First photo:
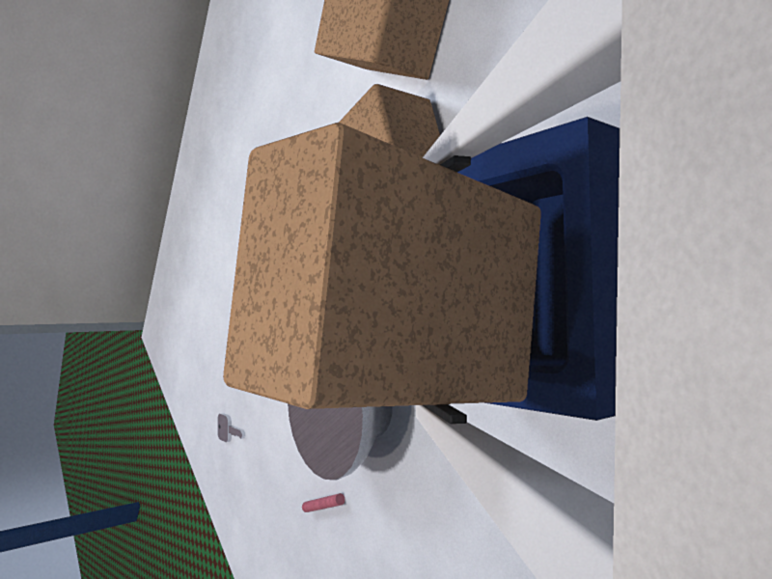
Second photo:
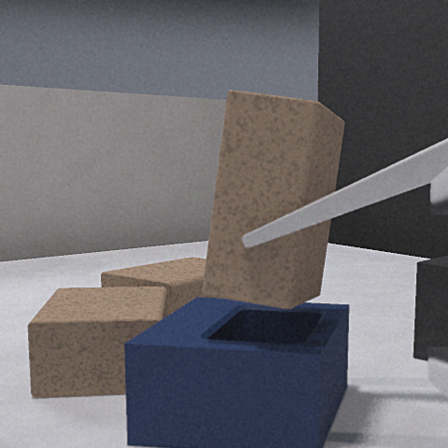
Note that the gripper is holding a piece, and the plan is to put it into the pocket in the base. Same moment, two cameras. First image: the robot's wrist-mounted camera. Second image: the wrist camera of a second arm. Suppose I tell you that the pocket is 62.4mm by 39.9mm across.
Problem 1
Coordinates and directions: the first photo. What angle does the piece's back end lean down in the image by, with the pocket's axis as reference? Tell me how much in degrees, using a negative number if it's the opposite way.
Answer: -6
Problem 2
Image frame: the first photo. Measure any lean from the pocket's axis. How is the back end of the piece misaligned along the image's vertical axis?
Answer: Tilted up
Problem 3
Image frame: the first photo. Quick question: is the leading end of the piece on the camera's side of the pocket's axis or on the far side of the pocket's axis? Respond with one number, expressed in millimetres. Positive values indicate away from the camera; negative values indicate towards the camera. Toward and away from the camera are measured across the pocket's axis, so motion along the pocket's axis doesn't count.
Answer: -1.5
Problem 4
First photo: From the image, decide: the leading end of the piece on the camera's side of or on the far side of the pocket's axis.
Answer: camera's side
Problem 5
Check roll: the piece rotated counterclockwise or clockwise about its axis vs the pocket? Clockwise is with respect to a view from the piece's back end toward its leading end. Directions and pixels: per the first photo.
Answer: clockwise
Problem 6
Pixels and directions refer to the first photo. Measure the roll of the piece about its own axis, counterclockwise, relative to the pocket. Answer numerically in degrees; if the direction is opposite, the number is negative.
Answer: -3
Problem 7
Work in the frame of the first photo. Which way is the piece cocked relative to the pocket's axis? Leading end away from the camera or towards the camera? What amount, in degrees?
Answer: 6° away
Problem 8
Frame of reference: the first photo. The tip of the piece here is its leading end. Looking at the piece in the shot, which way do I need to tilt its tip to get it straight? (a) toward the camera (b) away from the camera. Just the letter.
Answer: a
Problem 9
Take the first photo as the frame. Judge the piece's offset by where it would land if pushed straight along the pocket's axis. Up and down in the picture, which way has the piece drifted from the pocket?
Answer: Down
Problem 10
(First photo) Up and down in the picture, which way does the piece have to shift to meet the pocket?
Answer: Up
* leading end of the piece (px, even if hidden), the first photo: (484, 301)
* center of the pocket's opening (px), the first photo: (509, 271)
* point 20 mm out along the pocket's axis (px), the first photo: (468, 269)
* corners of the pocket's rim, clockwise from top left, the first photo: (464, 190), (558, 167), (564, 368), (467, 360)
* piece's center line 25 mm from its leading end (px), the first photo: (433, 291)
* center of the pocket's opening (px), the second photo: (268, 322)
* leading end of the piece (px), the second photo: (265, 295)
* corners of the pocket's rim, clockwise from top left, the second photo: (202, 337), (242, 305), (324, 309), (300, 343)
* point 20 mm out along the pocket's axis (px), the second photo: (268, 277)
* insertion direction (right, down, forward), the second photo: [-0.03, 0.98, 0.18]
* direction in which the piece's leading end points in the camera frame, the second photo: [-0.15, 0.99, 0.09]
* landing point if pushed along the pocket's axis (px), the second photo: (265, 327)
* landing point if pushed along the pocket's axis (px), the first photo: (512, 300)
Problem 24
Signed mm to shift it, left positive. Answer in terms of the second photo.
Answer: -1.4 mm
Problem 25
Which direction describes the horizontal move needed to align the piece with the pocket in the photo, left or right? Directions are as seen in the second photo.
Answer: Right
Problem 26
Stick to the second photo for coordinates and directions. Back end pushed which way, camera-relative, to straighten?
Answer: Toward the camera.
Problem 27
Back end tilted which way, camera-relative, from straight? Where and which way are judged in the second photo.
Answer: Away from the camera.
